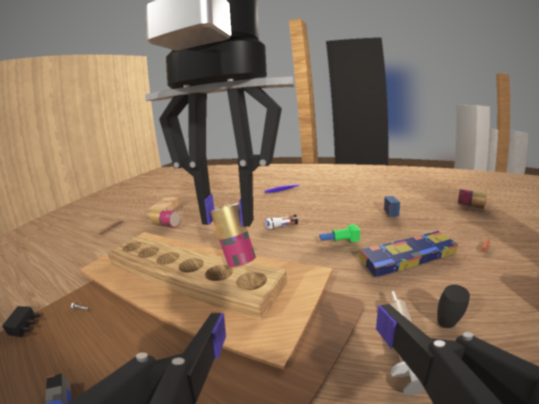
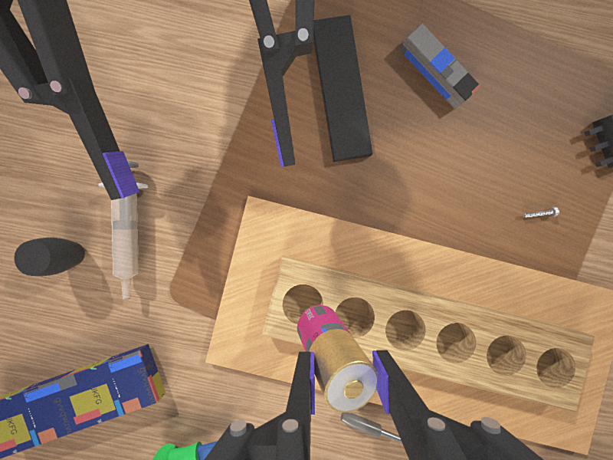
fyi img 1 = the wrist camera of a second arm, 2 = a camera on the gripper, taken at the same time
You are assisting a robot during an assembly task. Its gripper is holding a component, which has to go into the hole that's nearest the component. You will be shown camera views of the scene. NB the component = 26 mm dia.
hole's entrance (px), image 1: (251, 280)
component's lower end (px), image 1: (242, 261)
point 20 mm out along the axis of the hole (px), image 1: (248, 261)
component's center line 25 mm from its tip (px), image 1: (233, 234)
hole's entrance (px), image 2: (302, 304)
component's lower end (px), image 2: (317, 324)
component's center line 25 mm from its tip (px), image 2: (332, 350)
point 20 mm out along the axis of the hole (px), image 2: (303, 314)
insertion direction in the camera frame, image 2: [-0.02, 0.00, 1.00]
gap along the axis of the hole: 14.2 mm
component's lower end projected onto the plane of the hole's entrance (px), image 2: (316, 316)
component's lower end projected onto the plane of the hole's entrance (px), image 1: (244, 274)

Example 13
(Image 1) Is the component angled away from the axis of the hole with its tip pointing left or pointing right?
right

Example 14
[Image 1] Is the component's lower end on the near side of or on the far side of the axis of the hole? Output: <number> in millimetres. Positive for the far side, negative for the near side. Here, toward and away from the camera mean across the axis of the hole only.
10.7

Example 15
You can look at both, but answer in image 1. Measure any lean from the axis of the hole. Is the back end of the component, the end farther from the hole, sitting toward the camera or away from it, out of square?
Away from it

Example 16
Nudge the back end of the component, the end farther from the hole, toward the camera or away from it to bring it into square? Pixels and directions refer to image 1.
Toward the camera

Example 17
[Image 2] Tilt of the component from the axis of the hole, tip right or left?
left
